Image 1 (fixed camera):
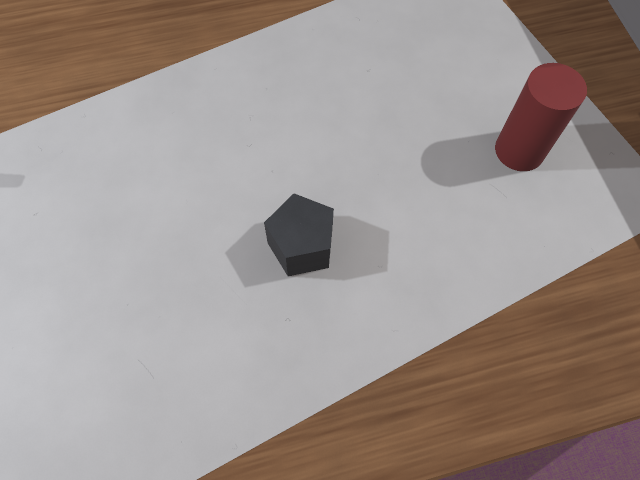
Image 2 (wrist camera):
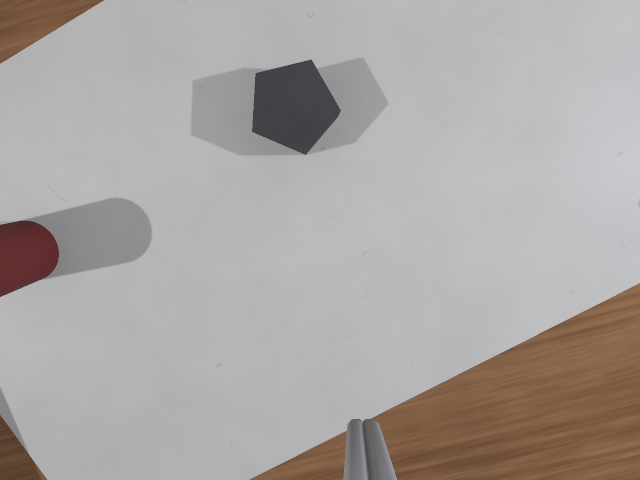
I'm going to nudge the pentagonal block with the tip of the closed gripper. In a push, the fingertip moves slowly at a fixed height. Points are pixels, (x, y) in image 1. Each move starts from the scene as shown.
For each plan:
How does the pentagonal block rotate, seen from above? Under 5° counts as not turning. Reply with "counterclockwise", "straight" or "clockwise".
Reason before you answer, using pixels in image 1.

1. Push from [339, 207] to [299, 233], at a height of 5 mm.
Center of mass: [301, 236]
Looking along the push, its line passes 8 mm right of the center of mass.
Pushing on the right turns it counterclockwise.
Answer: counterclockwise

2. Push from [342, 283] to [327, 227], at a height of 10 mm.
Center of mass: [301, 236]
Looking along the push, its line passes 21 mm right of the center of mass.
Pushing on the right turns it counterclockwise.
Answer: counterclockwise

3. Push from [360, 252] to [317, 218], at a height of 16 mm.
Center of mass: [301, 236]
Looking along the push, its line passes 19 mm right of the center of mass.
Pushing on the right turns it counterclockwise.
Answer: counterclockwise

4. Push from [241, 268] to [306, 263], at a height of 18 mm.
Center of mass: [301, 236]
Looking along the push, its line passes 21 mm right of the center of mass.
Pushing on the right turns it counterclockwise.
Answer: counterclockwise

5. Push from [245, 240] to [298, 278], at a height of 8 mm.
Center of mass: [301, 236]
Looking along the push, its line passes 24 mm right of the center of mass.
Pushing on the right turns it counterclockwise.
Answer: counterclockwise

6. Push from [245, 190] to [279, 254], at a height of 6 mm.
Center of mass: [301, 236]
Looking along the push, its line passes 19 mm right of the center of mass.
Pushing on the right turns it counterclockwise.
Answer: counterclockwise
